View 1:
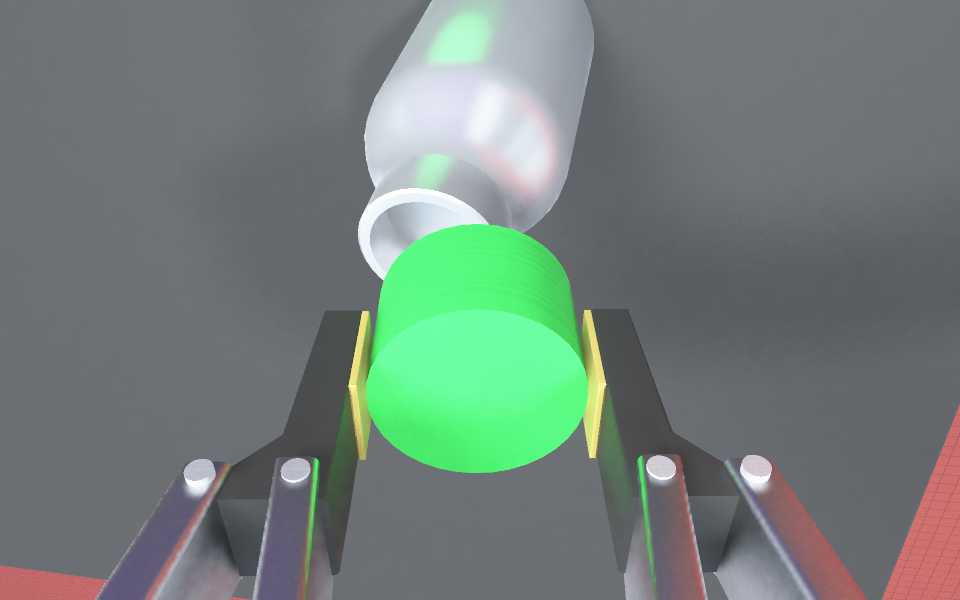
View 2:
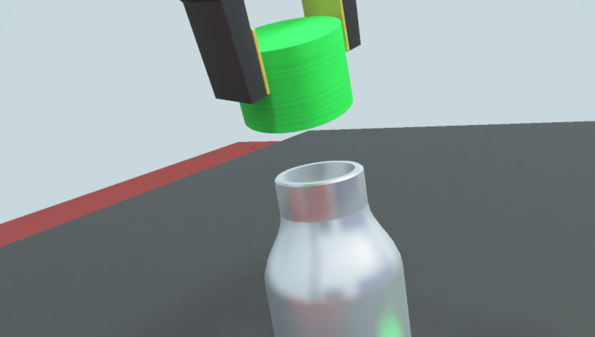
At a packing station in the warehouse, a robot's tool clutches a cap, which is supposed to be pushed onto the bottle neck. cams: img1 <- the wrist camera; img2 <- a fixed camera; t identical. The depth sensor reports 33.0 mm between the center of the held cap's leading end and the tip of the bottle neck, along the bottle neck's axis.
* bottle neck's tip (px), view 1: (428, 251)
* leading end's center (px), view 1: (476, 305)
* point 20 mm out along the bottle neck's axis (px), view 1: (409, 300)
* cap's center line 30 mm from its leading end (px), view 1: (477, 395)
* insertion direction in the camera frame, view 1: [0.20, -0.69, 0.70]
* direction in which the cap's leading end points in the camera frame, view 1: [-0.01, -0.59, 0.81]
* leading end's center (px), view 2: (298, 109)
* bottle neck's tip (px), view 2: (318, 171)
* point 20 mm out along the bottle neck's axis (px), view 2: (312, 129)
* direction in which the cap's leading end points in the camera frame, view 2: [0.20, 0.87, 0.46]
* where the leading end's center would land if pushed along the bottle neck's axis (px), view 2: (310, 187)
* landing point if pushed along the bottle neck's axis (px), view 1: (501, 218)
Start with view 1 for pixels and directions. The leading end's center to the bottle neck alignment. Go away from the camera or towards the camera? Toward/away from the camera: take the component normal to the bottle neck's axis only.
away
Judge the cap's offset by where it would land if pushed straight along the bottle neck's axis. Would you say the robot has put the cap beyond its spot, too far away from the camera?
No
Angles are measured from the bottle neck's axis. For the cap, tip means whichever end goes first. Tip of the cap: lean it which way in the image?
Right
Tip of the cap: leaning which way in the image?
Left
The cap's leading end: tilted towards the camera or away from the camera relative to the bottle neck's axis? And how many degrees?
away, 11°
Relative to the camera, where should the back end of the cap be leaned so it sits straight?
Away from the camera
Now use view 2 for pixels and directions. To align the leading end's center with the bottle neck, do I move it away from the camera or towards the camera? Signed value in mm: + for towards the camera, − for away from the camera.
-25
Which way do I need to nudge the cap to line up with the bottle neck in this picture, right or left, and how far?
Right, 5 mm
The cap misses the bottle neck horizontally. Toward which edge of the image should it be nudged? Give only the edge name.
right
